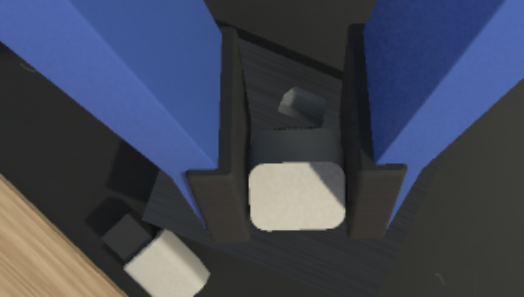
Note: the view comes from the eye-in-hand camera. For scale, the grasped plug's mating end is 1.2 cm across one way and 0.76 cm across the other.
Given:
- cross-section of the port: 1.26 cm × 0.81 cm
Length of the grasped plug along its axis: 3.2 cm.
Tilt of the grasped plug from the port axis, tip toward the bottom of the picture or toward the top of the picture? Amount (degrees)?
0.2° down

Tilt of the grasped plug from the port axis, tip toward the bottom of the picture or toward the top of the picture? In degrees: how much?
0.2° down

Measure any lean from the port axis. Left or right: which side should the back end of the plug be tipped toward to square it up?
Left

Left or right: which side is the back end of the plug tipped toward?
Right

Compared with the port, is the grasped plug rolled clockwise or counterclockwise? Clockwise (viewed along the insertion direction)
Counterclockwise
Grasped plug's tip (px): (295, 145)
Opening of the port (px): (304, 106)
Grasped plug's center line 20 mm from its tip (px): (296, 174)
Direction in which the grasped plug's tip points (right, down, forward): [-0.02, -0.25, 0.97]
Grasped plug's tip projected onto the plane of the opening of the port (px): (307, 104)
